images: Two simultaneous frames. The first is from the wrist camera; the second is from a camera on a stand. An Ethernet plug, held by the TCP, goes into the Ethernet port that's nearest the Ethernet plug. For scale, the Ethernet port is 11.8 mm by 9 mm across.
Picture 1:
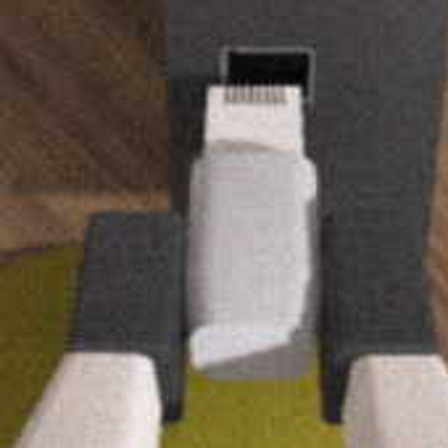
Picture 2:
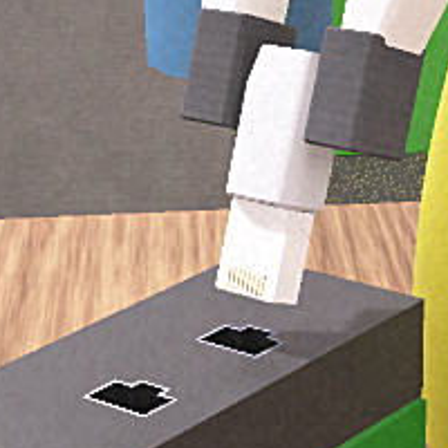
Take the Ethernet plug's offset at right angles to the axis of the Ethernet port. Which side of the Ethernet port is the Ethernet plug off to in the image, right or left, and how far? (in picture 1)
Left, 1.7 mm
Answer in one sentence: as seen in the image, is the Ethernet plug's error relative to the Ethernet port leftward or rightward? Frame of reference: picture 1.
Its error is leftward.
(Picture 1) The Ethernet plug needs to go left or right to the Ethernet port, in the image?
Right
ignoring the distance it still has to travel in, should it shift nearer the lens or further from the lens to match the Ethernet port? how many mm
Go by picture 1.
nearer the lens, 2.1 mm
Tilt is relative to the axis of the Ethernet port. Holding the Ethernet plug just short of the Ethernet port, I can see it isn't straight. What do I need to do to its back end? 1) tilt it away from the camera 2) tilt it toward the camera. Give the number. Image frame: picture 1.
2
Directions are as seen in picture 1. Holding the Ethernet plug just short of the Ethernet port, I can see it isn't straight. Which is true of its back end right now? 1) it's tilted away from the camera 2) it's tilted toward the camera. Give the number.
1
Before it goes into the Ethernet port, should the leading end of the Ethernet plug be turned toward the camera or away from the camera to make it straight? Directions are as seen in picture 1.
away
